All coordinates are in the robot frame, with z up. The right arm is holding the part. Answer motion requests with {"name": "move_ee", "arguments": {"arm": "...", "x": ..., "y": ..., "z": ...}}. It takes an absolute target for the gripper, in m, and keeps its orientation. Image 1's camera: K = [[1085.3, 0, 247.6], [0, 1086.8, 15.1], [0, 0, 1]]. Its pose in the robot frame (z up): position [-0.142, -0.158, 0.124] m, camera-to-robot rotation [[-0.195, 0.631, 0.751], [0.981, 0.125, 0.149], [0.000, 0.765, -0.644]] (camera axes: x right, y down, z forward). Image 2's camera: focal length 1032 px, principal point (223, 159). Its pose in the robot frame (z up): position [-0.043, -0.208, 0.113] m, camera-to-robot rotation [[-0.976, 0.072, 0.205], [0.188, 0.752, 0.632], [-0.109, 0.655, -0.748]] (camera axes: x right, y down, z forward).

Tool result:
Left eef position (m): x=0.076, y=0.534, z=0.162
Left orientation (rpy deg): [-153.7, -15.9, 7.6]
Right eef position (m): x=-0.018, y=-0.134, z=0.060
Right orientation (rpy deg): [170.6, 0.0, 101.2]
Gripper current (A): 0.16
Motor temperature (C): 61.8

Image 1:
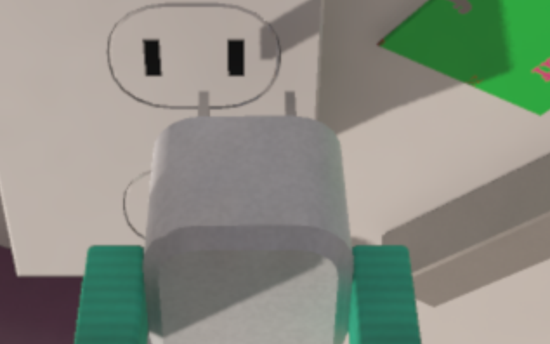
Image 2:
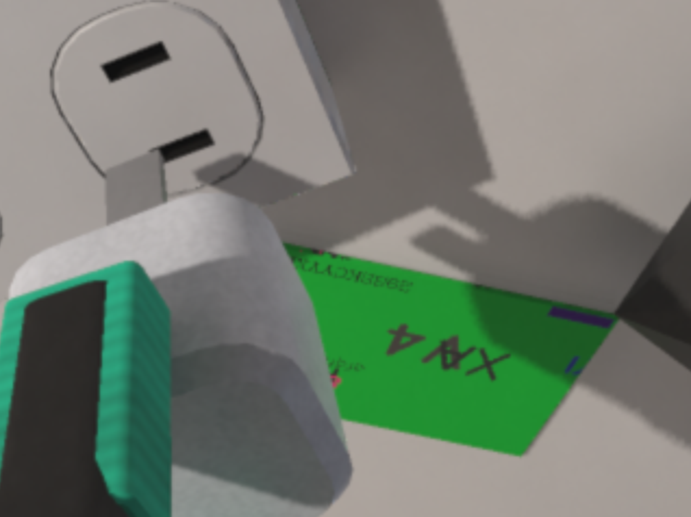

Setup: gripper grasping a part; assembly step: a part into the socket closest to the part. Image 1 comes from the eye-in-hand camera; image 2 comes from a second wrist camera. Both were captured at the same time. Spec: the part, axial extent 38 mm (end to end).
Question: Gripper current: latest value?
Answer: 0.16 A
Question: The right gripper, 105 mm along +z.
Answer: {"name": "move_ee", "arguments": {"arm": "right", "x": -0.018, "y": -0.134, "z": 0.165}}
